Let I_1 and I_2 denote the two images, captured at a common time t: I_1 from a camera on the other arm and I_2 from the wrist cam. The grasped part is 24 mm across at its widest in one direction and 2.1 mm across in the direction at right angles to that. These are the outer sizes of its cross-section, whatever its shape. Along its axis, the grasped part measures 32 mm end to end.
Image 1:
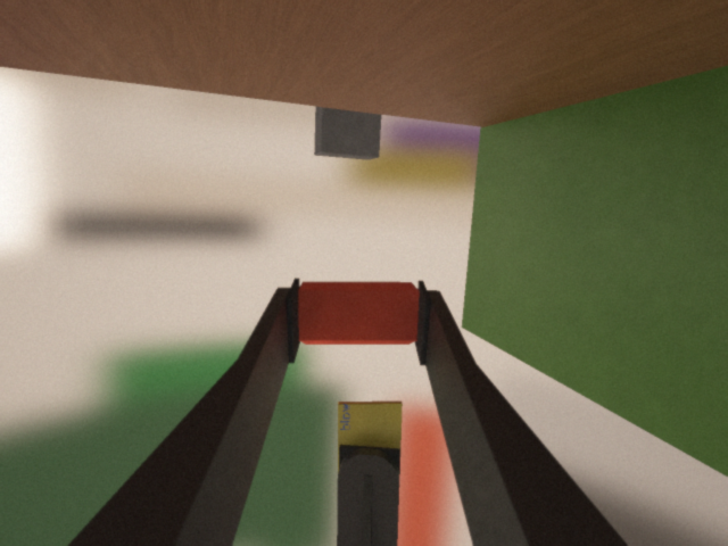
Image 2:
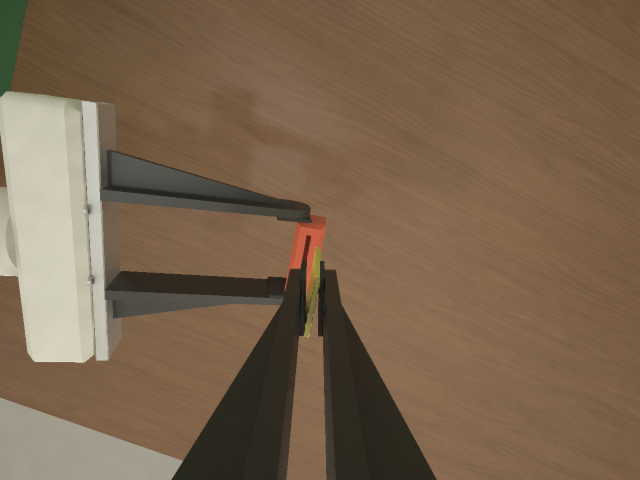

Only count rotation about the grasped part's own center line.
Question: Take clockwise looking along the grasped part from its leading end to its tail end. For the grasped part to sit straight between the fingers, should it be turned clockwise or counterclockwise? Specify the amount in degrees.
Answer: Clockwise, 9°
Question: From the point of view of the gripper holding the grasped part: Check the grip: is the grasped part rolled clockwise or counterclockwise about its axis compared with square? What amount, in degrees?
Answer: Clockwise, 9°
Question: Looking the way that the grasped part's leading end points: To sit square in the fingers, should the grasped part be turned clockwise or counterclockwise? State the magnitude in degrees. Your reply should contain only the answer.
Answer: Counterclockwise, 9°
